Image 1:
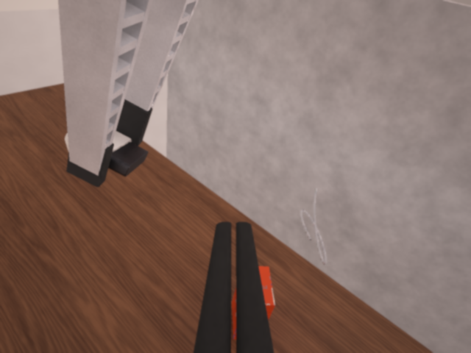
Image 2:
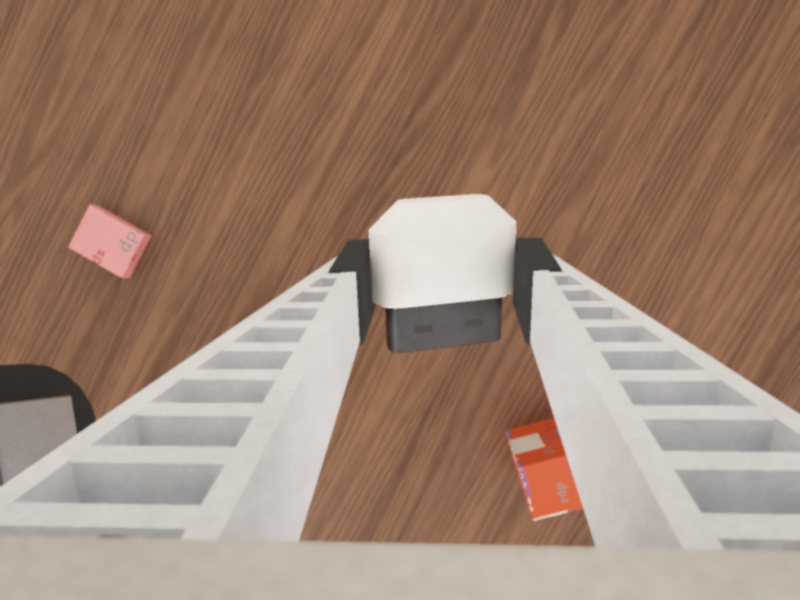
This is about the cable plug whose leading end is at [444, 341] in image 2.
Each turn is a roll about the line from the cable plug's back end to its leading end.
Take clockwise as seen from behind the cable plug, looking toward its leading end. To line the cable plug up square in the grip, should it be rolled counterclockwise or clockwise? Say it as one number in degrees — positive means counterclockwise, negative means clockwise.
-17
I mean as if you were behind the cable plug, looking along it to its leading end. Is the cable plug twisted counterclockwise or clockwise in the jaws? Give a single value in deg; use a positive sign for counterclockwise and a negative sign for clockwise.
17
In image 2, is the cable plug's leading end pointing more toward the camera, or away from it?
Away
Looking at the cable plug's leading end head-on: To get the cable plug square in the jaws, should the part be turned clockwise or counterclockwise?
Counterclockwise
